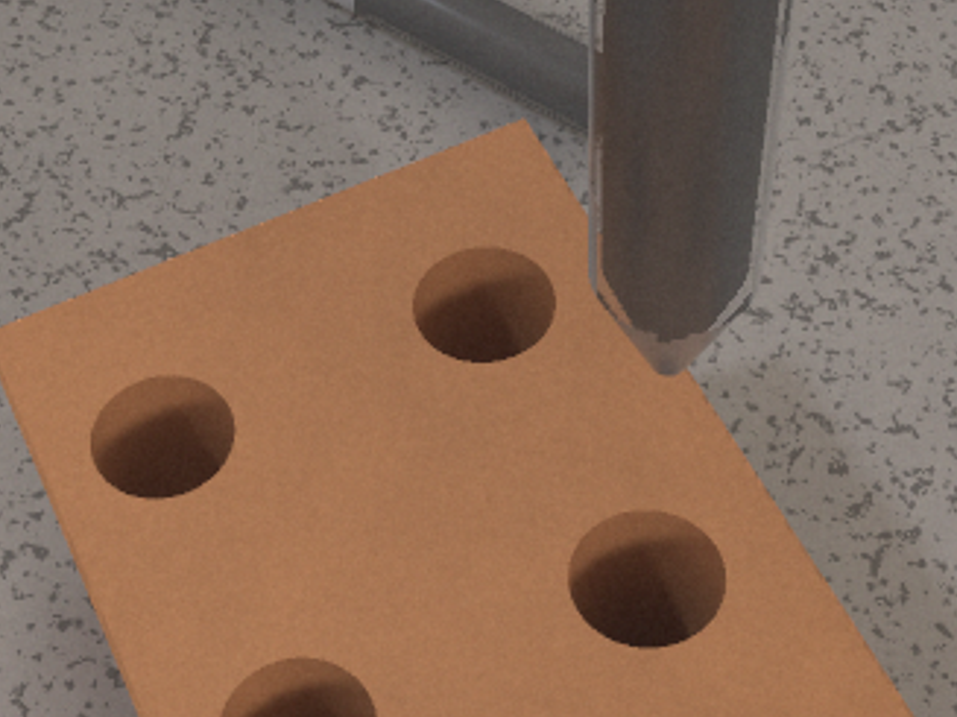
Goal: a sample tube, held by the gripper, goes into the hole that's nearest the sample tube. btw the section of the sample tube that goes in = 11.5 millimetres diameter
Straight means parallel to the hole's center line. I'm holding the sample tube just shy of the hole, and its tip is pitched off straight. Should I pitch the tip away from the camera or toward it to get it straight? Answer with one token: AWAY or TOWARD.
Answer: AWAY
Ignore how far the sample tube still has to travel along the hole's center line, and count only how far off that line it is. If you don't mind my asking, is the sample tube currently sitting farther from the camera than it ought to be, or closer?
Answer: closer
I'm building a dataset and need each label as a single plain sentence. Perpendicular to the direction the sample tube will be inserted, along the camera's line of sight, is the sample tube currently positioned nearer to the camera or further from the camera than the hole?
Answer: It is positioned nearer to the camera.
